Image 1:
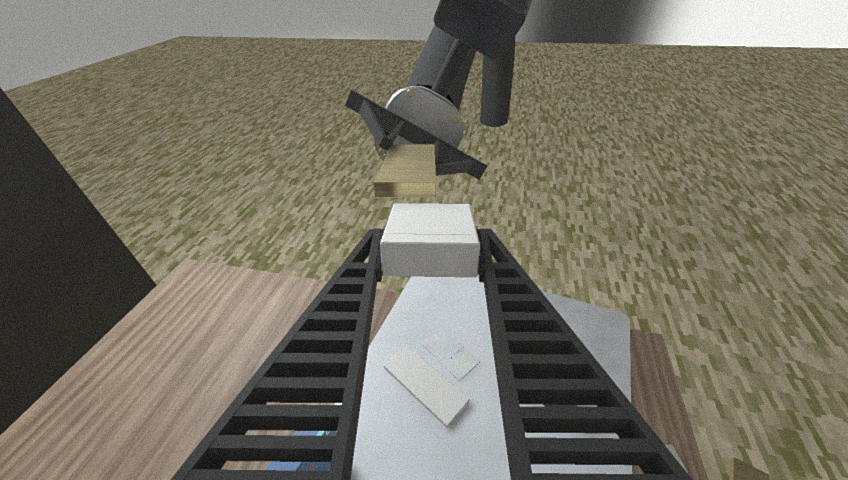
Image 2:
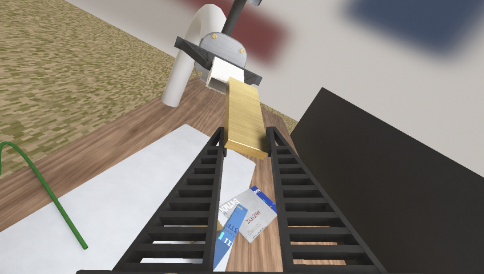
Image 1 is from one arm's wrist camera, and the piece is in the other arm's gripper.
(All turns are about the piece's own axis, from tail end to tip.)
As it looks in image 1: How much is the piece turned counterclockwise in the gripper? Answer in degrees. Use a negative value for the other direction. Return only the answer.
+28
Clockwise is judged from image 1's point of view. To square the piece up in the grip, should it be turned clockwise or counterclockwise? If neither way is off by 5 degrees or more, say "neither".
Clockwise
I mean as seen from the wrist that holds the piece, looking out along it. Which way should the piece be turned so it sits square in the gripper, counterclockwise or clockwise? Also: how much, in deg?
28 degrees counterclockwise
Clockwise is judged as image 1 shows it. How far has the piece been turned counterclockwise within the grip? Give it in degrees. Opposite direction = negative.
+28
